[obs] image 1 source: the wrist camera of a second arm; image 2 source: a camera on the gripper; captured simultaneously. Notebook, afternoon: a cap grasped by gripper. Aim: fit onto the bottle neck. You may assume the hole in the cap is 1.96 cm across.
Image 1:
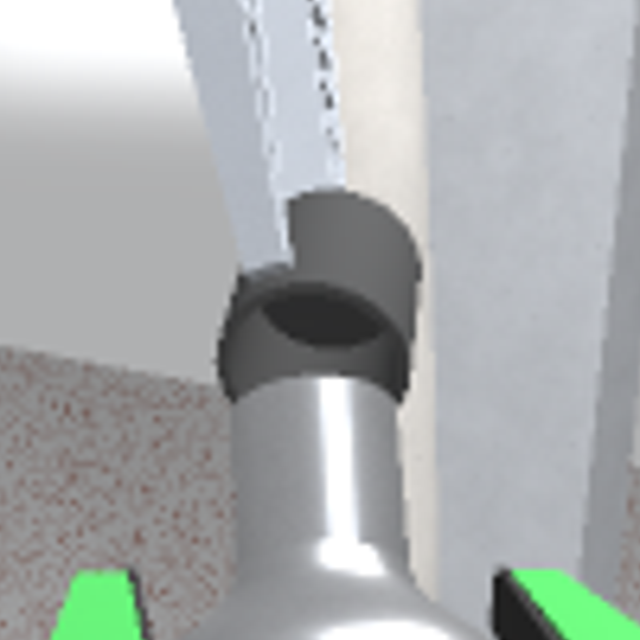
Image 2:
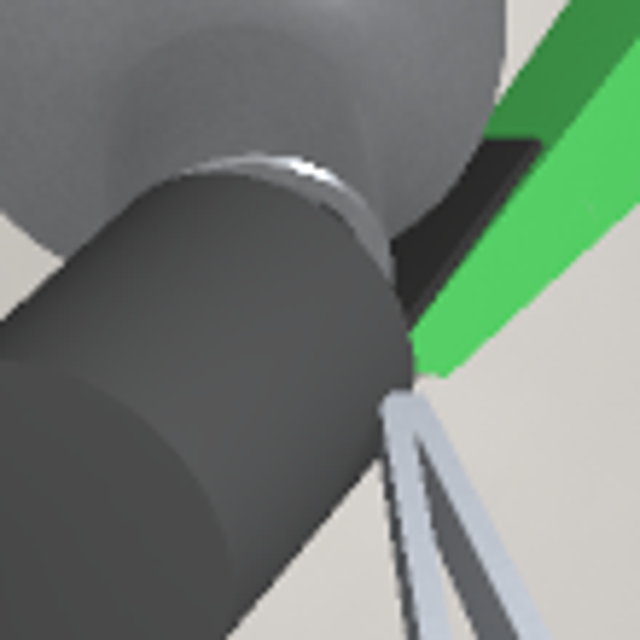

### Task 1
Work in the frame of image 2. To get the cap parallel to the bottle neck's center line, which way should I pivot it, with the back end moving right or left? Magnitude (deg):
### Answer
31° right

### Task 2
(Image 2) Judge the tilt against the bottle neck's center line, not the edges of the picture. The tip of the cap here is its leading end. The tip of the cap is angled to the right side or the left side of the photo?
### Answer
It is angled to the right side.

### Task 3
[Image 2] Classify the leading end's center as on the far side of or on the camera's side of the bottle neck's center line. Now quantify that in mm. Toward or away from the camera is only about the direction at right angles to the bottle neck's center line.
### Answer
0 mm
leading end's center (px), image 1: (311, 368)
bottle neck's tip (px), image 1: (312, 412)
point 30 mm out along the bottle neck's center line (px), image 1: (299, 195)
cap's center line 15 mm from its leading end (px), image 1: (324, 305)
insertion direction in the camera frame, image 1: [-0.02, 0.88, -0.48]
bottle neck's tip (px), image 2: (250, 285)
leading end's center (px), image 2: (256, 328)
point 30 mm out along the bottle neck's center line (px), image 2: (284, 554)
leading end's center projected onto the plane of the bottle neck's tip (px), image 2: (250, 282)
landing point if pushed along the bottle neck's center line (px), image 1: (314, 412)
